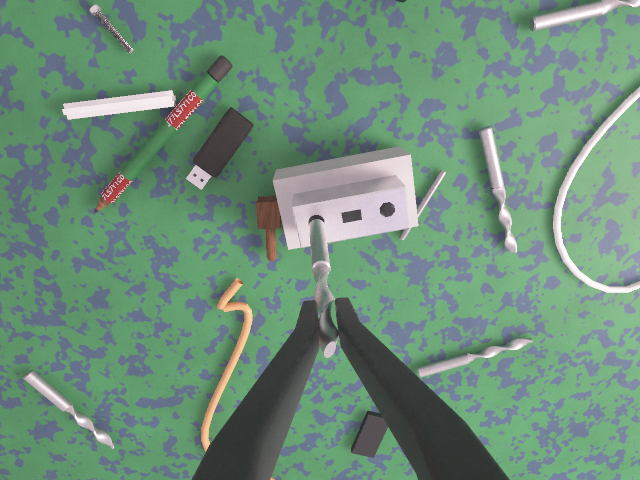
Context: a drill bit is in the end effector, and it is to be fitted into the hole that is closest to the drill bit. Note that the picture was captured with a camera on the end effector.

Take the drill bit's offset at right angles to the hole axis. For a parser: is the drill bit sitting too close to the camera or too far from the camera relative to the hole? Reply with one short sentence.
It is too close to the camera.

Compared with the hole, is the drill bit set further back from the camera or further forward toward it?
Further forward

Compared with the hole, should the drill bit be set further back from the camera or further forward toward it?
Further back

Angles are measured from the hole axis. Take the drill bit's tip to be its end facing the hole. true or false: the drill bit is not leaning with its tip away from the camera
true

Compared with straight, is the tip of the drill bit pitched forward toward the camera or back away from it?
The tip is pitched forward toward the camera.

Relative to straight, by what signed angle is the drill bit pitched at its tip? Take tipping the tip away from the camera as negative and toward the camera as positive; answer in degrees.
+11°
